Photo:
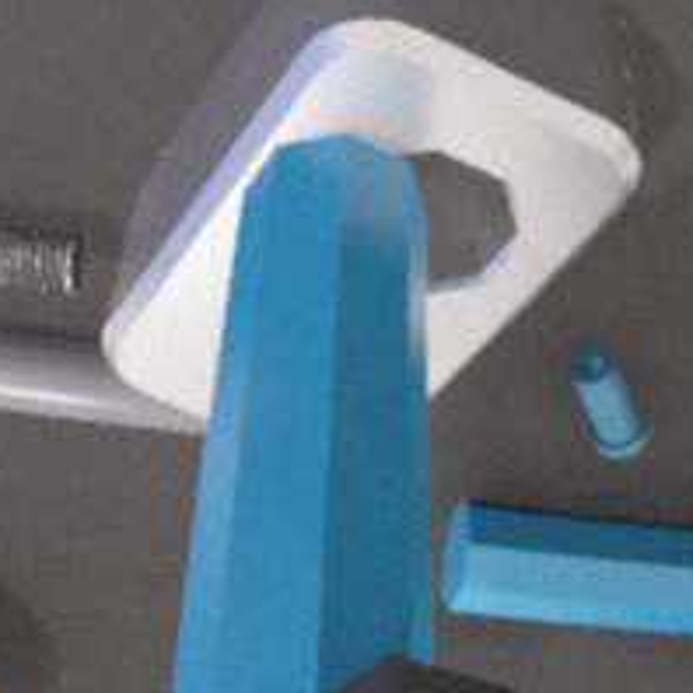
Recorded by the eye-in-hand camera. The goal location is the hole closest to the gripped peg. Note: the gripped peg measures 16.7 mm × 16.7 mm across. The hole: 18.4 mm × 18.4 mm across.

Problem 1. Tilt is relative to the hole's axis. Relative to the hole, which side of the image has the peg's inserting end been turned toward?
Left
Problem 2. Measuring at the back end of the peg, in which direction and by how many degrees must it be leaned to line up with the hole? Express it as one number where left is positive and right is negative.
+2°
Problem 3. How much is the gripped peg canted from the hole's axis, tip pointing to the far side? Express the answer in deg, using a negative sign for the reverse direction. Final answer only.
4
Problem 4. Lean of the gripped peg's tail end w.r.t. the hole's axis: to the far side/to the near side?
near side
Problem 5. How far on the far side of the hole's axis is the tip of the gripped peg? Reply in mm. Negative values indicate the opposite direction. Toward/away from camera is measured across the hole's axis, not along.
-4.9
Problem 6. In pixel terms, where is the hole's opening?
[422, 226]
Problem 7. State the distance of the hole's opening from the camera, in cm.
14.7 cm
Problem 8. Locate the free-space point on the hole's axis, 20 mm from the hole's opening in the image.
[415, 380]
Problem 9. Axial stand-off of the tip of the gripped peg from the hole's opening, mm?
2.7 mm
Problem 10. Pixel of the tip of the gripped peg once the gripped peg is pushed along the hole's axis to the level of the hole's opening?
[336, 184]
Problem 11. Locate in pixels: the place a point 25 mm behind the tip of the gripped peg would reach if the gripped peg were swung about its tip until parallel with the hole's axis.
[311, 405]
